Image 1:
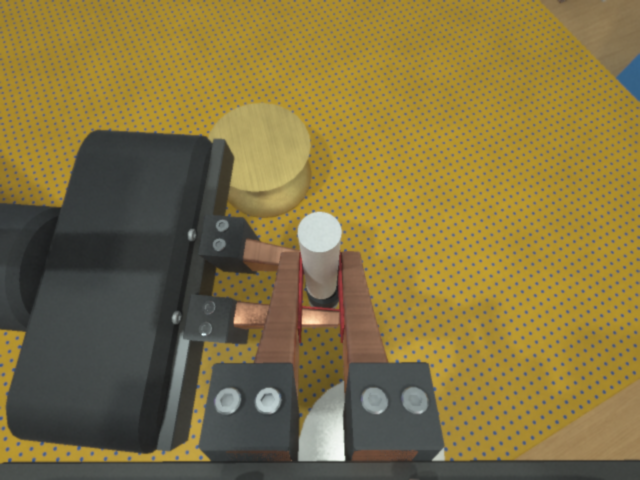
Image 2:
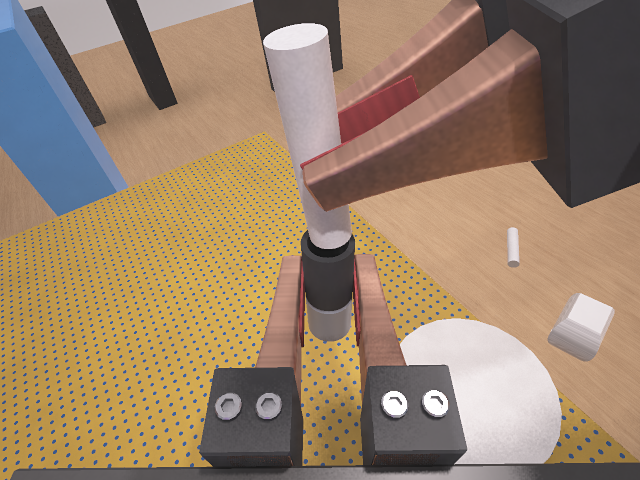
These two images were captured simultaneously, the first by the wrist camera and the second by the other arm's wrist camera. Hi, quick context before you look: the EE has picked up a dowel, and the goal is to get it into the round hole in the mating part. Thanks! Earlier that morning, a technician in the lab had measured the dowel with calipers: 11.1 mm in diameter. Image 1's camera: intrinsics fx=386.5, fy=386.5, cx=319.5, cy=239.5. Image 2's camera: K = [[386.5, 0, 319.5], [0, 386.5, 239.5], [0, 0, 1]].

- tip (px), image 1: [321, 284]
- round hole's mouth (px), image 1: [324, 284]
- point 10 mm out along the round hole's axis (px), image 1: [324, 280]
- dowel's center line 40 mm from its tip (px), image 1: [319, 244]
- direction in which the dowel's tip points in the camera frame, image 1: [0.01, 0.38, 0.92]
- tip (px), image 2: [330, 233]
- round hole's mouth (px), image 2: [327, 241]
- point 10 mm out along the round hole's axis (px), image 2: [327, 214]
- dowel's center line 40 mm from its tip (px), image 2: [304, 86]
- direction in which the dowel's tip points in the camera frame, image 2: [0.14, 0.67, 0.73]
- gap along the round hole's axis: 5 mm
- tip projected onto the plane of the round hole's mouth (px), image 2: [330, 245]
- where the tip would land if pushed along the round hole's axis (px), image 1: [321, 286]

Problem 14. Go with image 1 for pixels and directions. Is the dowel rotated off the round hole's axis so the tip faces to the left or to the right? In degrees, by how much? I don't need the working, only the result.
right, 1°

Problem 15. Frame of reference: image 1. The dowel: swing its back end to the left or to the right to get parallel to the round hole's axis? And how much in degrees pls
right, 1°

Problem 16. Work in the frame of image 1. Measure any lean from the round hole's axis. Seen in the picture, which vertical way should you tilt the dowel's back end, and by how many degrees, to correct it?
Down, 7°

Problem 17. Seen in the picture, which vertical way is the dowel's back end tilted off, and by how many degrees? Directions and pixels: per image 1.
Up, 7°

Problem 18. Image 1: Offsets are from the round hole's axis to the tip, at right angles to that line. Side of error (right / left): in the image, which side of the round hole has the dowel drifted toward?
Left

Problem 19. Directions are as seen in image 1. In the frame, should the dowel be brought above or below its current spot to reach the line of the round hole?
Above

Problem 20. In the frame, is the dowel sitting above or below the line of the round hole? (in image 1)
Below
